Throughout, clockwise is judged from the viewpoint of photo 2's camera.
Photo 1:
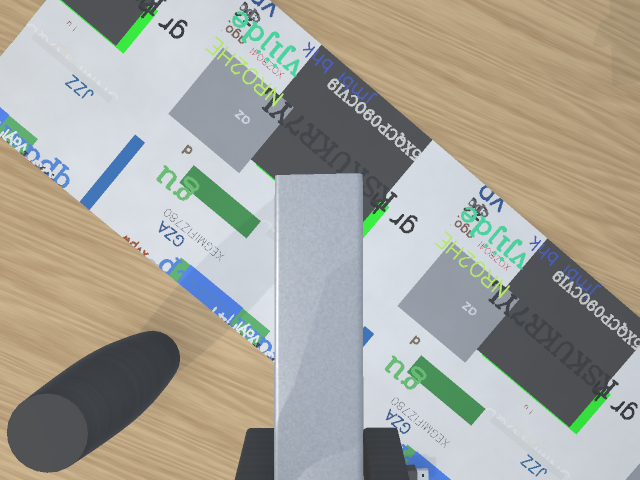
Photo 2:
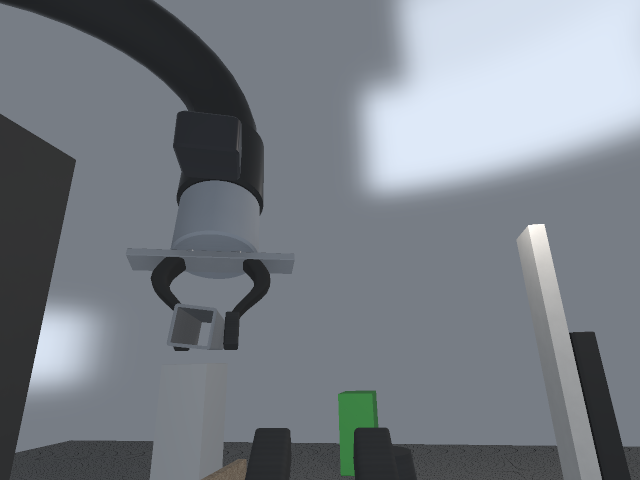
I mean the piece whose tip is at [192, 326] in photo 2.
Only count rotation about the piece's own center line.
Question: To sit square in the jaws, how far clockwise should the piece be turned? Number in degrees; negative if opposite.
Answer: -7
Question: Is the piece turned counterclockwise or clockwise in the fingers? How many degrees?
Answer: 7 degrees clockwise
